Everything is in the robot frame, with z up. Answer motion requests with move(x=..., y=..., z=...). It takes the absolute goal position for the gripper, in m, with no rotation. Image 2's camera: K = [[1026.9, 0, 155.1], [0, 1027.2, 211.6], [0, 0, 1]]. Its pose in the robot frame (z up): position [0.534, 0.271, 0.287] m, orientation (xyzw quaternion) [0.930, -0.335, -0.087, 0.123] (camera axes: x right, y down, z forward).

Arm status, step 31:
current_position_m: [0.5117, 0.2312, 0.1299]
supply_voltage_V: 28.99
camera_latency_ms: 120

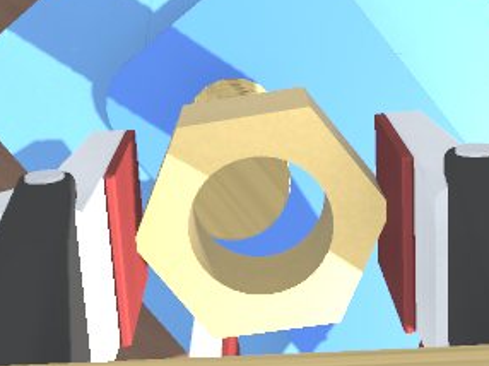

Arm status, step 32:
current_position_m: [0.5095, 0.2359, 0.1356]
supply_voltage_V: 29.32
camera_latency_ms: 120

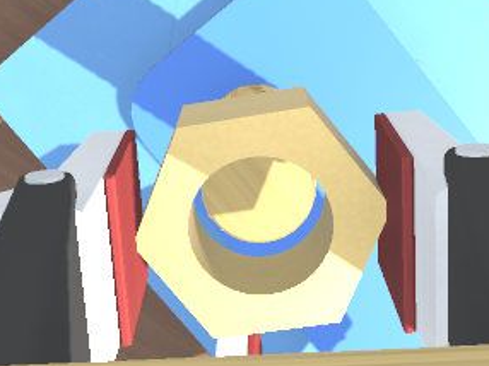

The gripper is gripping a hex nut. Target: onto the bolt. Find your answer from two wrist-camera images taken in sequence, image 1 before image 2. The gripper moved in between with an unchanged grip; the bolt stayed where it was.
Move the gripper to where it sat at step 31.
move(x=0.5117, y=0.2312, z=0.1299)
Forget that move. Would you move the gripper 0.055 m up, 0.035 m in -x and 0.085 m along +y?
move(x=0.4745, y=0.3209, z=0.1906)
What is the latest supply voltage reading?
29.32 V
